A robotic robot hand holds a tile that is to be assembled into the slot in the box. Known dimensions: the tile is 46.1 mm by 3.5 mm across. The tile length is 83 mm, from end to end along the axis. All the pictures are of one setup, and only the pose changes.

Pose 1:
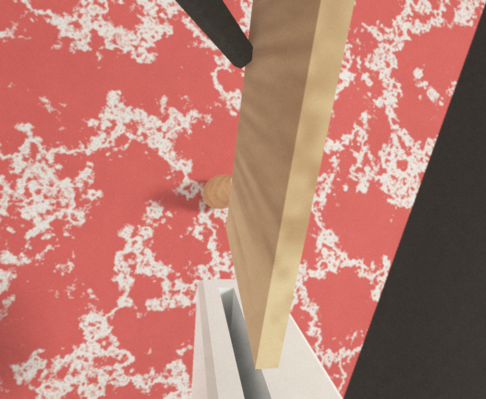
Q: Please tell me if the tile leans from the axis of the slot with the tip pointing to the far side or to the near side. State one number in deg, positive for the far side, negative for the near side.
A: 13
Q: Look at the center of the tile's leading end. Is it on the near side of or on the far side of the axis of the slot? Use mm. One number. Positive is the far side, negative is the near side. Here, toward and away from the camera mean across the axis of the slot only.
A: -5.1
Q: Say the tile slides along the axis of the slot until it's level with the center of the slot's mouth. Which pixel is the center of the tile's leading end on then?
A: [239, 340]

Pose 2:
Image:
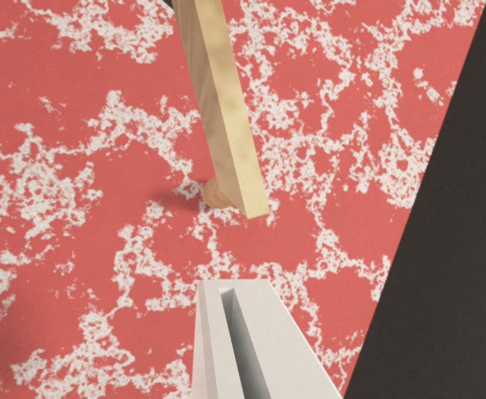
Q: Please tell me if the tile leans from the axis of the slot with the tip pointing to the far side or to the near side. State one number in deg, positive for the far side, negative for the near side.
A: 2
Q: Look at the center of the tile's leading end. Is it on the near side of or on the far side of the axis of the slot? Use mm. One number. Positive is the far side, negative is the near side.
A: -0.5
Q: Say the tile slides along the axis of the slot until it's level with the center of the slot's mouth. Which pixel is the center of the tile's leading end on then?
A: [228, 329]

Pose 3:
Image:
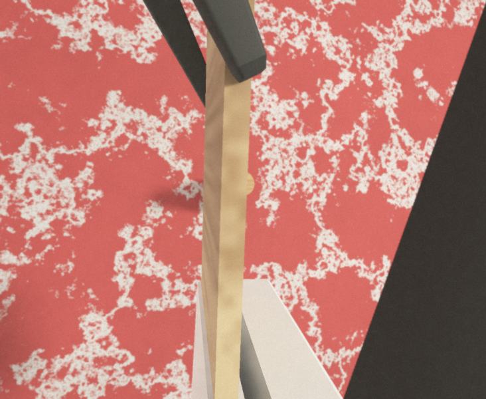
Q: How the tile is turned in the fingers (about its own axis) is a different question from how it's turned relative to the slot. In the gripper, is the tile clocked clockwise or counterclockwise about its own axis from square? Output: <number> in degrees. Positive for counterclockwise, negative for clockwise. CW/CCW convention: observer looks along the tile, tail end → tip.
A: 0
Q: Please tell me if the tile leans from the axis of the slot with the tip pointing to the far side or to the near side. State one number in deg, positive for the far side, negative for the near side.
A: 0
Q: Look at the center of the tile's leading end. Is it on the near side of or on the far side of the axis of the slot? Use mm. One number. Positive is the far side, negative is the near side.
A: -4.2
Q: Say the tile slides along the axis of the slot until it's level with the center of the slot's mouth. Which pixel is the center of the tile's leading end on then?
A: [213, 337]

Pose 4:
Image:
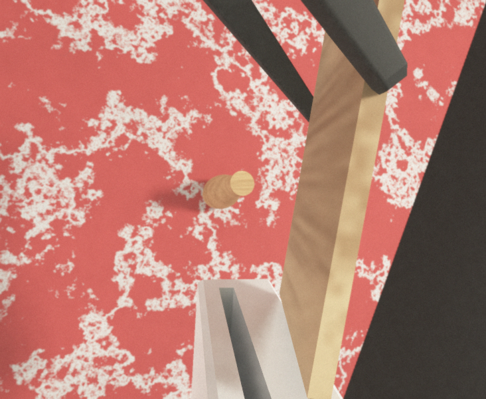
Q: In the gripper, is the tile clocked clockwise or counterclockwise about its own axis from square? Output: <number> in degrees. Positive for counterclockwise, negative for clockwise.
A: 0
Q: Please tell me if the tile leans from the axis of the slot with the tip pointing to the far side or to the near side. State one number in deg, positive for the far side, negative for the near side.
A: -5
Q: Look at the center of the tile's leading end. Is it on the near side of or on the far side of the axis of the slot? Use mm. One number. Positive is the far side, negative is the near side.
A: -4.6
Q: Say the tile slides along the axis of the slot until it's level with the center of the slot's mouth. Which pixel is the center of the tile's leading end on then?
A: [295, 345]

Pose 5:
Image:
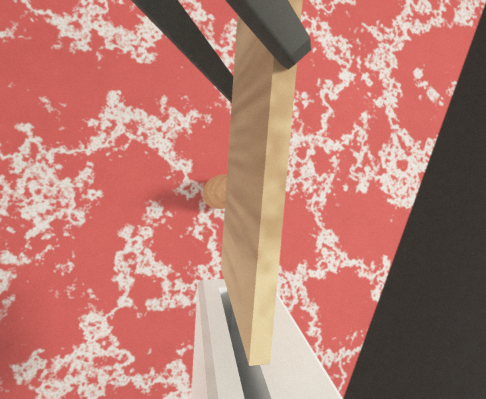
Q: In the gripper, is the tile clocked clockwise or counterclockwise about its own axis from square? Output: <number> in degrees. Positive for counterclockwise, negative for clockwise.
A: 0
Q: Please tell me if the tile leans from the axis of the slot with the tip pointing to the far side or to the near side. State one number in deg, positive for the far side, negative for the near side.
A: 0
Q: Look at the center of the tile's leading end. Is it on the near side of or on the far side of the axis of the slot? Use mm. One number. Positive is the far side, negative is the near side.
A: 0.3
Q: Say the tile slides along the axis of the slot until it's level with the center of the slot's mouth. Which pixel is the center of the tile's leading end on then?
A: [236, 327]

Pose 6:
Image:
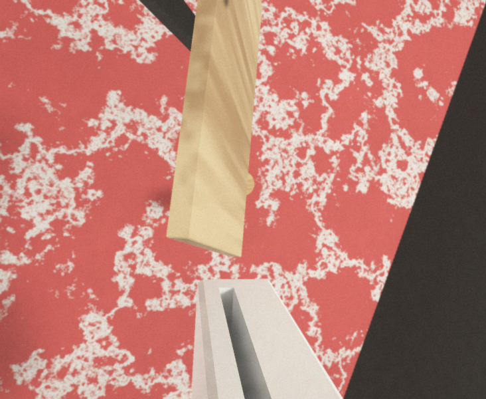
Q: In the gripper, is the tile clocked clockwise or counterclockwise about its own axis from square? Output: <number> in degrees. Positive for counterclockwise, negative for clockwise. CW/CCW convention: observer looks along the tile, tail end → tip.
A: -20
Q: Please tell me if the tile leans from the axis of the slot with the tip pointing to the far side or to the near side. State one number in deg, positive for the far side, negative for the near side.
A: -20
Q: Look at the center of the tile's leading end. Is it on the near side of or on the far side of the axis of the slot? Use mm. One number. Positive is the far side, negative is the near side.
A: -1.0
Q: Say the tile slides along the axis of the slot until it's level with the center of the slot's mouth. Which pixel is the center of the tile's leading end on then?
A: [209, 329]

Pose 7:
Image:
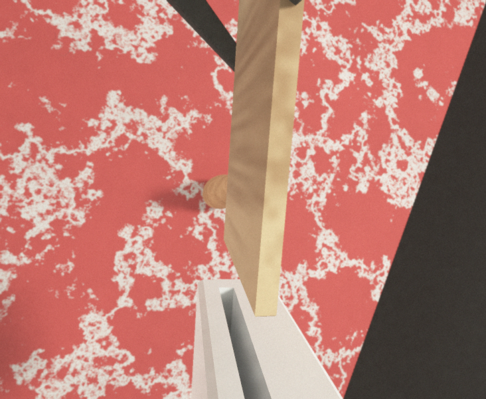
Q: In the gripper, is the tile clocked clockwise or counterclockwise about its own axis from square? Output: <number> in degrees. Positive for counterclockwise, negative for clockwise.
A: 0
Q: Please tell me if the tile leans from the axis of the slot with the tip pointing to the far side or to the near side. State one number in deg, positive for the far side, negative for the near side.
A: 0
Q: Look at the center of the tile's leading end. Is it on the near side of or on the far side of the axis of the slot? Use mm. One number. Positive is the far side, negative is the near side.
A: 0.0
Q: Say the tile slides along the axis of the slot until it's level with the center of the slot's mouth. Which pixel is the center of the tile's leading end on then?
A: [237, 328]
